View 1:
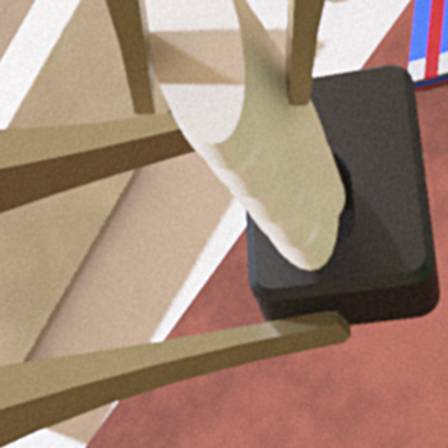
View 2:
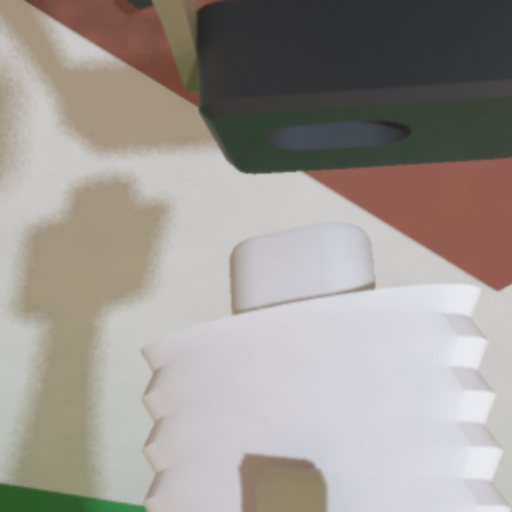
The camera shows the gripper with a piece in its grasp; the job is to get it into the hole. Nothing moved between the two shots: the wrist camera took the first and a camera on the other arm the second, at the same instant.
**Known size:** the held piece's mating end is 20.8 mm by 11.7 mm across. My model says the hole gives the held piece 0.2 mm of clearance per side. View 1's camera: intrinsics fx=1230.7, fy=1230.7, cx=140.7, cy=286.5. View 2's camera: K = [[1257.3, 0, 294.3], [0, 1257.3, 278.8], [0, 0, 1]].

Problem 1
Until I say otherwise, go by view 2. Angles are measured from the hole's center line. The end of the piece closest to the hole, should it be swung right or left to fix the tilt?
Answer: It should be swung right.
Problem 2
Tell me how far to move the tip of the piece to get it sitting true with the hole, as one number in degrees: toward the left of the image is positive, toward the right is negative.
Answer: -2°
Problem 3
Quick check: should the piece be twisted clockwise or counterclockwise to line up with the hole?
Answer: clockwise
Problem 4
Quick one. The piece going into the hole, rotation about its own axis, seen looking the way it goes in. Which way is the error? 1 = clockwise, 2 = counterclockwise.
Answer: 2
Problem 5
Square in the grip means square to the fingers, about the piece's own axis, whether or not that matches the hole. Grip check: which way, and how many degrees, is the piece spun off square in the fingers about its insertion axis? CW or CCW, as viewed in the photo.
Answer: CCW 11°
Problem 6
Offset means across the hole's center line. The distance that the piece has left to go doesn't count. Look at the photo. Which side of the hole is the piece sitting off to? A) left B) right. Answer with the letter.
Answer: A
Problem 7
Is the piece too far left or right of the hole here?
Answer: left
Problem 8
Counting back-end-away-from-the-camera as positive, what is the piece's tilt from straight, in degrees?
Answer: -13 degrees
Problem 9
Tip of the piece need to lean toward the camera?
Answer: Yes
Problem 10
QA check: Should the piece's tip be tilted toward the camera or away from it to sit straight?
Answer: The tip should be tilted 13° toward the camera.
